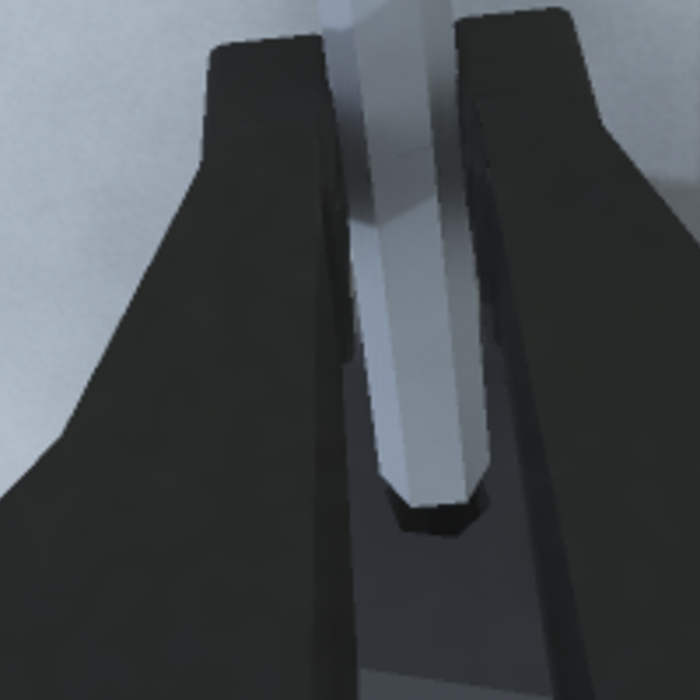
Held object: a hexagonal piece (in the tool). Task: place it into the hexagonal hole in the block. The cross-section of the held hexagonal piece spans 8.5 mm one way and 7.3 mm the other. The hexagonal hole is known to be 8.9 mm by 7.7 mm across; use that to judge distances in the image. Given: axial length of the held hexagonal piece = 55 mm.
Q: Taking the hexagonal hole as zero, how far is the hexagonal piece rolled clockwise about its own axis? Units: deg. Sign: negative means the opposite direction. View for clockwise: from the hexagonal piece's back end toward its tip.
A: -17
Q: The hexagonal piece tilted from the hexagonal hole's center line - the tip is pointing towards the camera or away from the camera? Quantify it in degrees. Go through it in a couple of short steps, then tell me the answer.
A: If it were straight, the hexagonal piece would be seen about 41° from end-on
It's seen about 41° from end-on
Its back end leans 41 - 41 = 0°
=> 0°
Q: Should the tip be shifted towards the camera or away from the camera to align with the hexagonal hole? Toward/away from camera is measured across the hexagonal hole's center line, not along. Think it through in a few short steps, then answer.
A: Tip at (435, 468), hexagonal hole at (438, 497)
Gap along the axis ≈ 7.6 mm
Pushed straight in, it lands at (441, 531)
Its miss has a component of 33.4 px towards the camera
Scale that way ≈ 9.67 px/mm
Offset = 33.4 / 9.67 = 3.5 mm
=> away
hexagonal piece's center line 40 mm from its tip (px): (392, 68)
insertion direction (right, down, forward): [0.13, 0.71, 0.69]
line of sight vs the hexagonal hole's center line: 40°
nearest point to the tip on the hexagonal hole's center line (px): (431, 434)
